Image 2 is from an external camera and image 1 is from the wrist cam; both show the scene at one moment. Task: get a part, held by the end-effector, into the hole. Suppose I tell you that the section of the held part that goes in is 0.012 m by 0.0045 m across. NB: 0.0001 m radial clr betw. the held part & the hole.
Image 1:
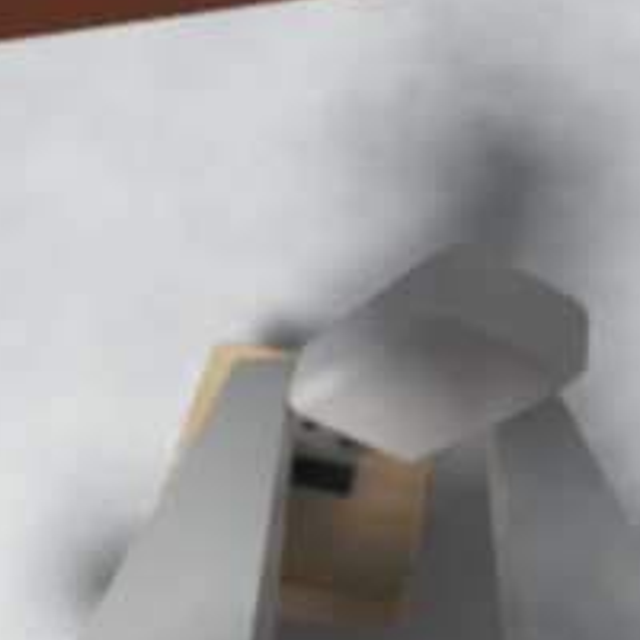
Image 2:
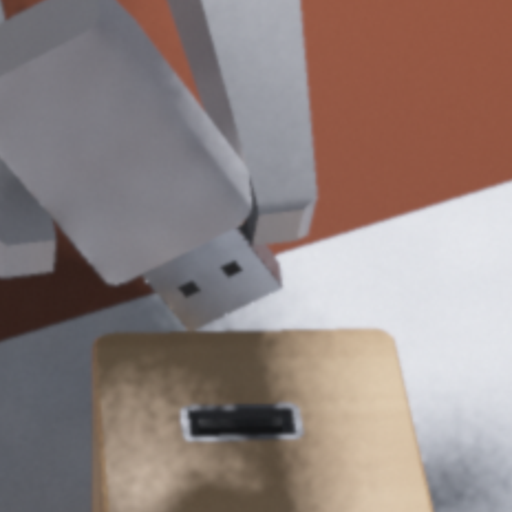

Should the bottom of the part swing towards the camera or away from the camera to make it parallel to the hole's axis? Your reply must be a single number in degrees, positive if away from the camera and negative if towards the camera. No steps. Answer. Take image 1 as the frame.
-12

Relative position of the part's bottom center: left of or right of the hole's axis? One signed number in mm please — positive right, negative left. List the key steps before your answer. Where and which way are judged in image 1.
Bottom at (309, 430), hole at (309, 472)
Gap along the axis ≈ 17.7 mm
Pushed straight in, it lands at (318, 477)
Its miss has a component of 7.8 px right
Scale that way ≈ 7.02 px/mm
Offset = 7.8 / 7.02 = 1.1 mm
So: +1.1

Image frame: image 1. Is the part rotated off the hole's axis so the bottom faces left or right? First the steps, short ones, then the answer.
Bottom at (309, 430)
30 mm back along its center line: (451, 352)
If it were straight, that would be at (288, 311)
The difference has a component of 154.0 px right
At about 9.98 px/mm, that's 154.0 / 9.98 = 15.4 mm
Its upper end leans asin(15.4 / 30) = 31° that way, so its bottom points left
So: left

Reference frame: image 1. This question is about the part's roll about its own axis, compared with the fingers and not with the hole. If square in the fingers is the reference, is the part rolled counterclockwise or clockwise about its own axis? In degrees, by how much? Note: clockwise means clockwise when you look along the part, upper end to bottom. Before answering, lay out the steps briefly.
Across its bottom, its midline runs from (268, 410) to (349, 449)
Square in the fingers, that would run from (266, 420) to (351, 439)
So it's rolled about 13° clockwise
So: clockwise, 13°

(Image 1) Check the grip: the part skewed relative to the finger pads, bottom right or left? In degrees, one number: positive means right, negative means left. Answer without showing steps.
-33
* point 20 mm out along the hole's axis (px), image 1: (298, 417)
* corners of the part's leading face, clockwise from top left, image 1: (273, 396), (353, 434), (345, 464), (263, 425)
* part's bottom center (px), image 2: (235, 298)
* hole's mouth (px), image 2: (241, 422)
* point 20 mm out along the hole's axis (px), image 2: (250, 284)
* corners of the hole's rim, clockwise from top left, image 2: (187, 410), (292, 407), (296, 434), (190, 437)
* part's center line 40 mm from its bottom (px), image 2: (32, 44)
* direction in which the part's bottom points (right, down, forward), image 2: [0.45, 0.59, 0.67]
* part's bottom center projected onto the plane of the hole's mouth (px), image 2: (228, 419)

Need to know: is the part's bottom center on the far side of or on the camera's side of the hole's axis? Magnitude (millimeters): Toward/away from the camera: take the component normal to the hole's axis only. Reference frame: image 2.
far side, 0.4 mm
